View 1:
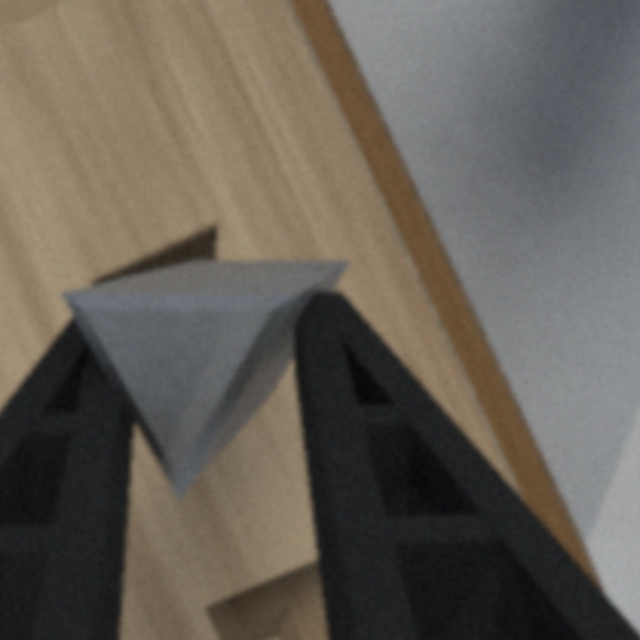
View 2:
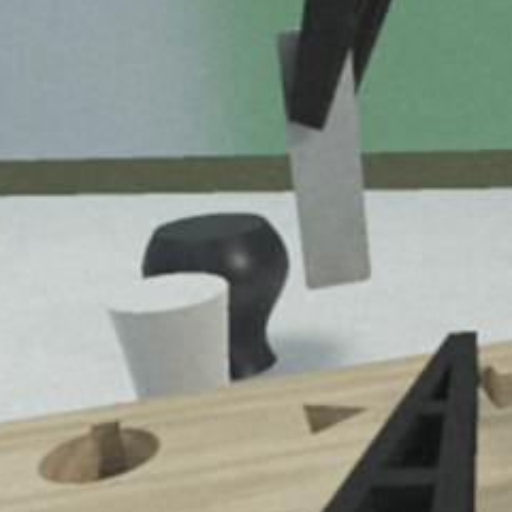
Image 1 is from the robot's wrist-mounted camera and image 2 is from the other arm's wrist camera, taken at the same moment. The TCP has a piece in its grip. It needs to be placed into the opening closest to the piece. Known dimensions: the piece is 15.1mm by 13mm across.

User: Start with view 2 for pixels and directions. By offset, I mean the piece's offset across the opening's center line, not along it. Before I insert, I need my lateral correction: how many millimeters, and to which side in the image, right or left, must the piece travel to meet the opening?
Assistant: 4.6 mm, left
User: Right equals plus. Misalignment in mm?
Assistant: 4.6 mm
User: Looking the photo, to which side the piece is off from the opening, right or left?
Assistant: Right
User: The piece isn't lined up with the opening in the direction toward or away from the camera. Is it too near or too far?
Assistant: Too far
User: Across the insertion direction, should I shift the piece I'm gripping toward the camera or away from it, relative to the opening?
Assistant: I should shift it toward the camera.
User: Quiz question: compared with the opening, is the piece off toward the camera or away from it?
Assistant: Away from it
